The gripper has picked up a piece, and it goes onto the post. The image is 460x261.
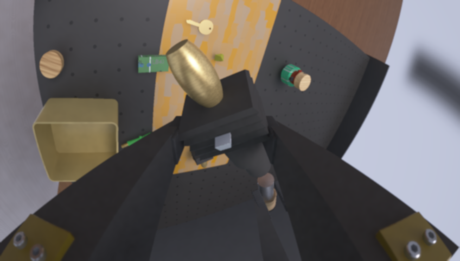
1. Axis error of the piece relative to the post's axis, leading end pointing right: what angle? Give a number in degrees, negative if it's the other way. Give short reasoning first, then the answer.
Leading end at (258, 166)
50 mm back along its center line: (234, 130)
If it were straight, that would be at (253, 122)
The difference has a component of 20.0 px left
At about 1.65 px/mm, that's 20.0 / 1.65 = 12.1 mm
Its back end leans asin(12.1 / 50) = 14° that way, so its leading end points right
Final answer: 14
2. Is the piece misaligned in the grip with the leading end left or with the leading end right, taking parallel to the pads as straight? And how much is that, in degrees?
right, 26°
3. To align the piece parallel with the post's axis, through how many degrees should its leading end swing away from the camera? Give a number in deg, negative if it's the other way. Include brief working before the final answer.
Leading end at (258, 166)
50 mm back along its center line: (234, 130)
If it were straight, that would be at (253, 122)
The difference has a component of 3.9 px closer to the camera
At about 1.18 px/mm, that's 3.9 / 1.18 = 3.3 mm
Its back end leans asin(3.3 / 50) = 4° that way, so its leading end points farther from the camera
Final answer: -4
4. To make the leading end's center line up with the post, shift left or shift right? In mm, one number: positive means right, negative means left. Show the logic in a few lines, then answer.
Leading end at (258, 166), post at (265, 179)
Gap along the axis ≈ 25.2 mm
Pushed straight on, it lands at (260, 180)
Its miss has a component of 5.4 px left
Scale that way ≈ 1.08 px/mm
Offset = 5.4 / 1.08 = 5.0 mm
Final answer: 5.0
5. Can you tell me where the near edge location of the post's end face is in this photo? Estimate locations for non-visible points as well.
(266, 187)
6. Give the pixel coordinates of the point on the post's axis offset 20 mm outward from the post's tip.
(265, 168)
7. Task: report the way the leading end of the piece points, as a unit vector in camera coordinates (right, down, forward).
[0.42, 0.58, 0.69]
